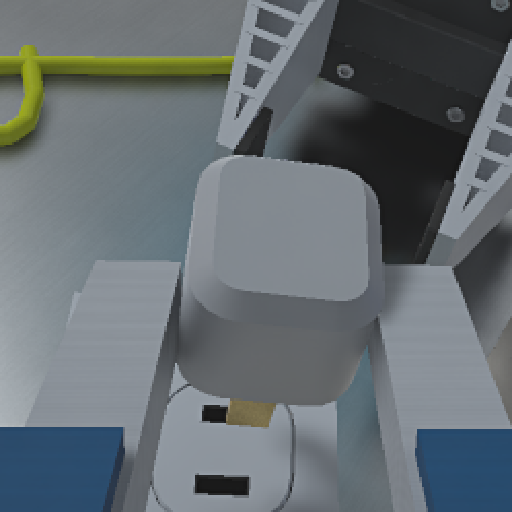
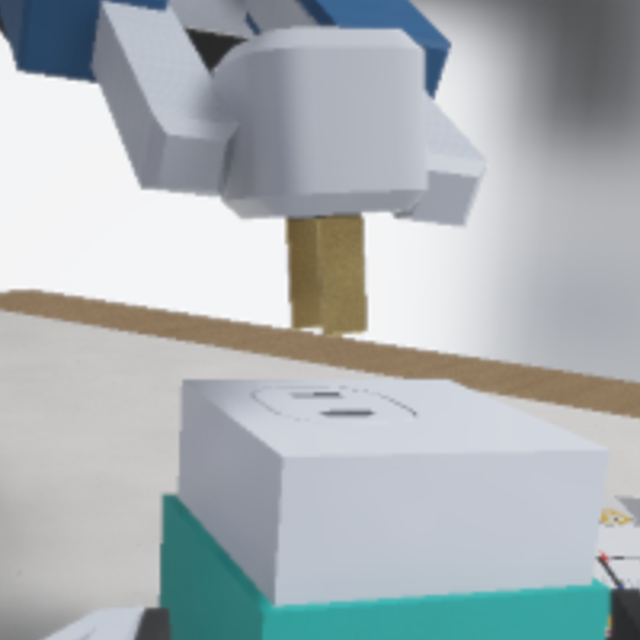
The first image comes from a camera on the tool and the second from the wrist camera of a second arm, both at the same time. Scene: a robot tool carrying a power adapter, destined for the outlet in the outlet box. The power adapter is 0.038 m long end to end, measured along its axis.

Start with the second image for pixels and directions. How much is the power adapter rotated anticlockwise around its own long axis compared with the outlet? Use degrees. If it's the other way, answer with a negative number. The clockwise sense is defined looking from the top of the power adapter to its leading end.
1
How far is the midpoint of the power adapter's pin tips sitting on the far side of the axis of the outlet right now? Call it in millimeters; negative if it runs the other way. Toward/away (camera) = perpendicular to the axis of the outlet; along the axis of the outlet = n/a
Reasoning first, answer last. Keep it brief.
The second image: leading end at (328, 332), outlet at (332, 404)
The first image: leading end at (248, 385), outlet at (224, 448)
Let g be the gap along the axis, d the offset away from the second image's camera, and s the offset to the right in the second image
s ≈ -1.2 mm
In the second image it looks 10.0 mm out along the axis: 0.98 g + 0.19 d = 10.0
In the first image it looks 9.4 mm out along the axis: 0.54 g - 0.78 d + 0.31 s = 9.4
Solving: g = 11.1 mm, d = -4.8 mm
So: -4.8
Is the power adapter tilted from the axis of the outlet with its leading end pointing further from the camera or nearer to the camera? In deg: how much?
nearer, 3°
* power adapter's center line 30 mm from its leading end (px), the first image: (281, 265)
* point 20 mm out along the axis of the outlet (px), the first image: (230, 370)
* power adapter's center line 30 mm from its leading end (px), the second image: (317, 107)
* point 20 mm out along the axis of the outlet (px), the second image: (341, 265)
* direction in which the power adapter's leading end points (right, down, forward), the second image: [0.05, 0.97, 0.23]
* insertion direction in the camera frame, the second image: [-0.07, 0.96, 0.28]
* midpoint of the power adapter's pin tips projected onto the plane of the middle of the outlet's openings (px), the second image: (323, 410)
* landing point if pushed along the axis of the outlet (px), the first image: (245, 427)
